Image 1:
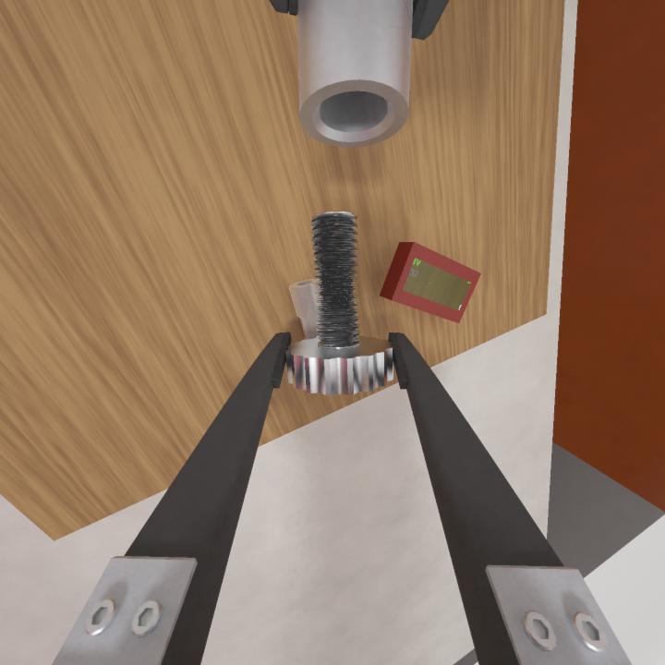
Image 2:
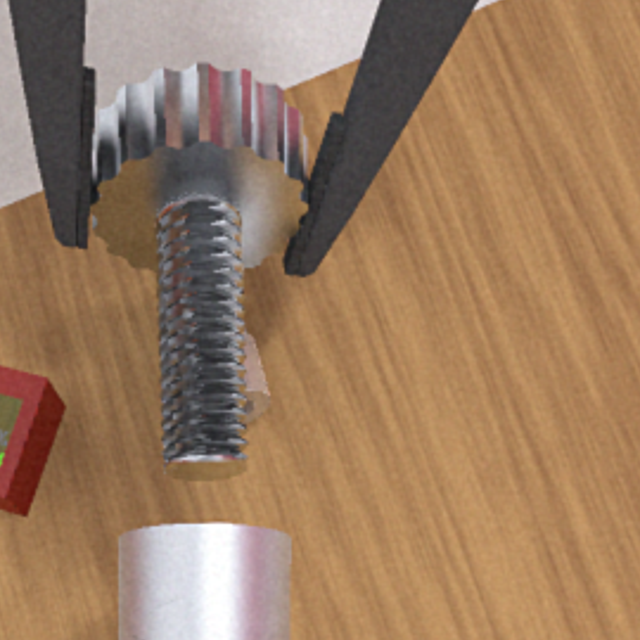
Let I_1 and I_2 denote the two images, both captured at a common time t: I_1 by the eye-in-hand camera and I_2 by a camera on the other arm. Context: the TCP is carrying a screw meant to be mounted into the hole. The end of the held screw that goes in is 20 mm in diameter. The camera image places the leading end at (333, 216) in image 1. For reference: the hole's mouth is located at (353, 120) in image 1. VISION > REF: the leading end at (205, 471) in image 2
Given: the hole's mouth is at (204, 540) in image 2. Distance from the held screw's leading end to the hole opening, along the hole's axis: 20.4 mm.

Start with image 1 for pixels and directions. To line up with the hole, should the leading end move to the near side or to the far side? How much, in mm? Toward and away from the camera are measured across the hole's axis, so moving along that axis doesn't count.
27.8 mm to the near side
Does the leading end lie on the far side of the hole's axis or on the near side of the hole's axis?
far side
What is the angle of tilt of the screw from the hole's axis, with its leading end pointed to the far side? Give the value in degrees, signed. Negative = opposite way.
0.8
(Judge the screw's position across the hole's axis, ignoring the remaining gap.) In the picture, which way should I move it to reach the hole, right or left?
right
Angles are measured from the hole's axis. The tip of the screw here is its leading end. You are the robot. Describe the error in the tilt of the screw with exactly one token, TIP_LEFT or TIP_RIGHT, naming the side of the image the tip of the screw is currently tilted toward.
TIP_LEFT
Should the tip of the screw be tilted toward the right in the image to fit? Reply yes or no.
yes
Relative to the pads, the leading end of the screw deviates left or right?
left
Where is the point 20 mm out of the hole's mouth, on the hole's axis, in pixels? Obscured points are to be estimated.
(352, 192)
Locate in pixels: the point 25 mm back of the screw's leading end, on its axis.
(336, 277)
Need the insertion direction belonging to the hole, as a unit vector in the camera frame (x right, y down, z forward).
[0.00, -0.98, -0.18]
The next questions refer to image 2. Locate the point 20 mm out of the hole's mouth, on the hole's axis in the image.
(205, 431)
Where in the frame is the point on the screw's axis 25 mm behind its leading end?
(202, 358)
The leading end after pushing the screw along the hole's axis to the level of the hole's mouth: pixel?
(204, 562)
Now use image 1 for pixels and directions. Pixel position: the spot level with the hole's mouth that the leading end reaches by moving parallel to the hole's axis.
(333, 163)
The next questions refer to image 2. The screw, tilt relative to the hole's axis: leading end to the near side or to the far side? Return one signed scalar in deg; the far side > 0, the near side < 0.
1.3
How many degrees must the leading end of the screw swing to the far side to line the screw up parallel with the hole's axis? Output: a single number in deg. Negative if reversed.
-1.3
